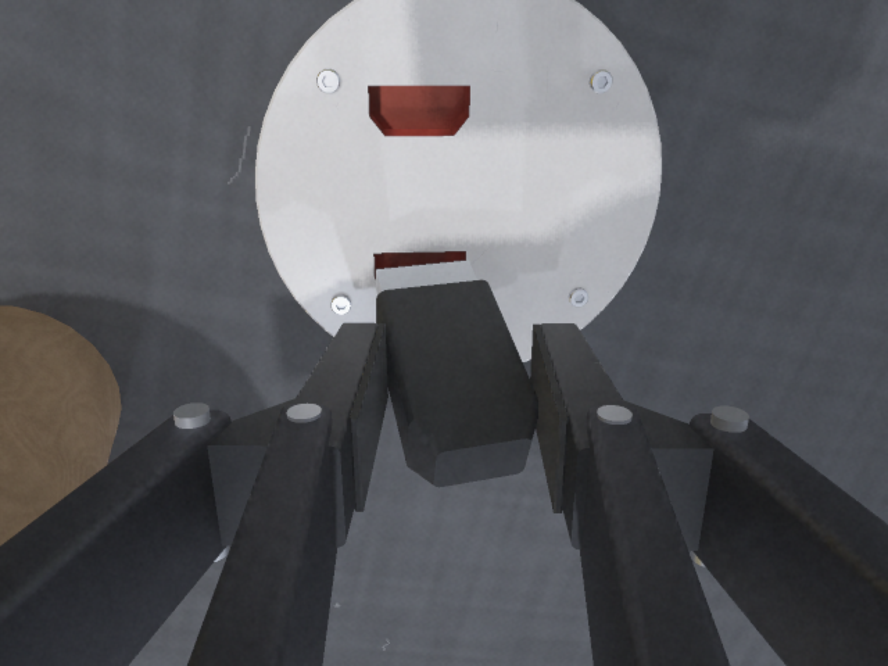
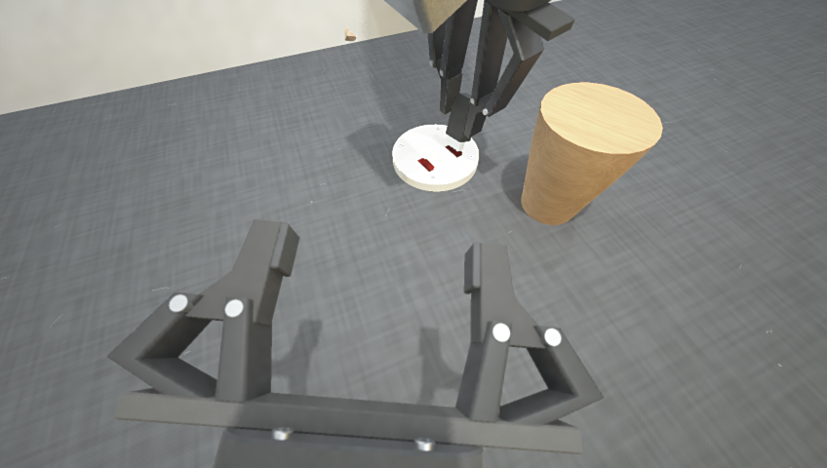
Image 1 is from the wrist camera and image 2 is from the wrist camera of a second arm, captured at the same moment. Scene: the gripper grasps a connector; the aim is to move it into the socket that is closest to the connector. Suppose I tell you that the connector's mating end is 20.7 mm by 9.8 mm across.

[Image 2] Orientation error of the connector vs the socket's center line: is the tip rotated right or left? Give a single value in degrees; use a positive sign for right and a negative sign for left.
-8
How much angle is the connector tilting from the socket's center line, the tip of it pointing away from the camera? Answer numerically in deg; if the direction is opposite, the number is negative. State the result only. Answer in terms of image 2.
-20
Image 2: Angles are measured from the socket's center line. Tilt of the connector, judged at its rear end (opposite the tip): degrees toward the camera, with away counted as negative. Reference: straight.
-20°
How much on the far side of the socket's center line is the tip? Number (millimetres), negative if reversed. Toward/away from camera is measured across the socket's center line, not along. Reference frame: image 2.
0.0
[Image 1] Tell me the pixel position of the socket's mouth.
[420, 273]
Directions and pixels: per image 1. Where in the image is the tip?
[421, 281]
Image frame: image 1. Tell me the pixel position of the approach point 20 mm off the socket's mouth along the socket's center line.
[427, 307]
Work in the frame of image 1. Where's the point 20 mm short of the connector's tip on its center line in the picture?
[443, 345]
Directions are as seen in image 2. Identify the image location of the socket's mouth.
[454, 150]
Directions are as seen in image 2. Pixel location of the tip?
[455, 146]
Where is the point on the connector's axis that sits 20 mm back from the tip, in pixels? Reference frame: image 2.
[460, 127]
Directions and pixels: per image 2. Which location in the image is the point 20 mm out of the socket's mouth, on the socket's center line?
[456, 134]
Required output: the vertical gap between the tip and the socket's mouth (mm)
5.1 mm
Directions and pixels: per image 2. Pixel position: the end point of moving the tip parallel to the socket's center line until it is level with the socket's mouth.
[454, 150]
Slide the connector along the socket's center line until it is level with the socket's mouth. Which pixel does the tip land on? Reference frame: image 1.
[420, 273]
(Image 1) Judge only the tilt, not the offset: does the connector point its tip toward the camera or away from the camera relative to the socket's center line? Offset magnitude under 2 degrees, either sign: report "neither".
Toward
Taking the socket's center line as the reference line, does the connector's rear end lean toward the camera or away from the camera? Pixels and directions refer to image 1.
Away
